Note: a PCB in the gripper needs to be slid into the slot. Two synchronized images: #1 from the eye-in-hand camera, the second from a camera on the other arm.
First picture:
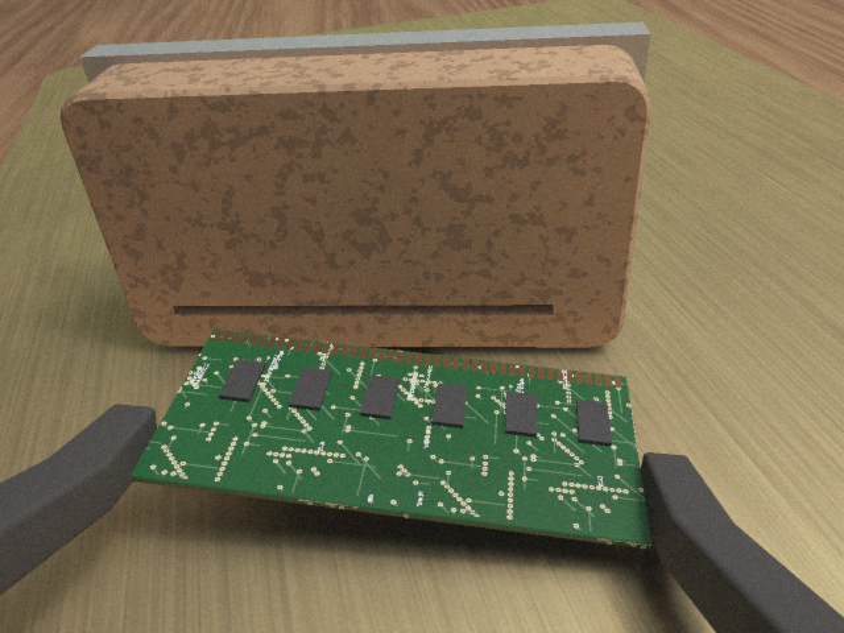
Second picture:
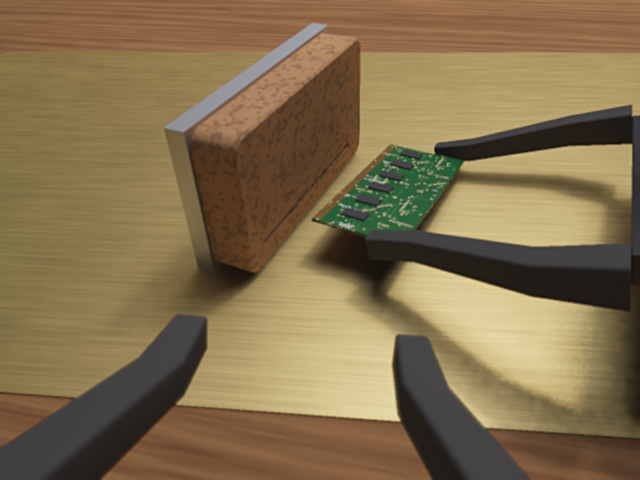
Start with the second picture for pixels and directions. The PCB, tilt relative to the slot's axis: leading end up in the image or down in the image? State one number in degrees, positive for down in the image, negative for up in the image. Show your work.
Leading end at [355, 177]
30 mm back along its center line: [413, 192]
If it were straight, that would be at [413, 191]
The difference has a component of 1.7 px down in the image
At about 2.13 px/mm, that's 1.7 / 2.13 = 0.8 mm
Its tail end leans asin(0.8 / 30) = 2° that way, so its leading end points up in the image
=> -2
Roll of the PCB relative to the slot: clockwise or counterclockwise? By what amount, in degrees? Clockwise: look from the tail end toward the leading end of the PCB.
clockwise, 6°
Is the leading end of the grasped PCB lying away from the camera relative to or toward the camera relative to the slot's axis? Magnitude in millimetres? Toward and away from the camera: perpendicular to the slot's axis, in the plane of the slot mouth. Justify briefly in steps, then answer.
The second picture: leading end at [355, 177], slot at [311, 187]
The first picture: leading end at [415, 354], slot at [358, 310]
Let g be the gap along the axis, d the offset away from the second picture's camera, and s the offset downward in the second picture
s ≈ -9.2 mm
In the second picture it looks 19.9 mm out along the axis: 0.92 g + 0.39 d + 0.01 s = 19.9
In the first picture it looks 14.3 mm across the axis (right is positive): 0.95 d - 0.31 s = 14.3
Solving: g = 16.6 mm, d = 12.1 mm
=> away, 12.1 mm
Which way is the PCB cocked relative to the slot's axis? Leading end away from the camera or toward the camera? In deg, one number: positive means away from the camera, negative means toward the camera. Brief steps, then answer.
If it were straight, the PCB would be seen about 71° from end-on
It's seen about 69° from end-on
Its tail end leans 71 - 69 = 2° toward the camera, so its leading end points away from the camera
=> 2
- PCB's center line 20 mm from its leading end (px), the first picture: [402, 420]
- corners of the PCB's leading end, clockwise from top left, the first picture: [223, 329], [615, 374], [614, 380], [224, 335]
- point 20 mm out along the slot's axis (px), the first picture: [344, 365]
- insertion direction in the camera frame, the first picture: [0.08, -0.60, 0.80]
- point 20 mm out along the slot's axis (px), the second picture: [349, 196]
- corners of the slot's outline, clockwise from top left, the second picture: [348, 142], [348, 147], [266, 243], [265, 238]
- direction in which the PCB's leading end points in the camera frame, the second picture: [-0.88, -0.28, 0.38]
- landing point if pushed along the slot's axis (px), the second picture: [325, 171]
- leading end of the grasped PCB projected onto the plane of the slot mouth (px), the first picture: [422, 309]
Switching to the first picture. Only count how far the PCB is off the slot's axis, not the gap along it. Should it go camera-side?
No.
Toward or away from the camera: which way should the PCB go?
Away from the camera
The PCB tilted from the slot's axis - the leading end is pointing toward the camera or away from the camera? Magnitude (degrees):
toward, 1°
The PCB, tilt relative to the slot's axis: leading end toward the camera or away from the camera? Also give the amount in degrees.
toward, 1°
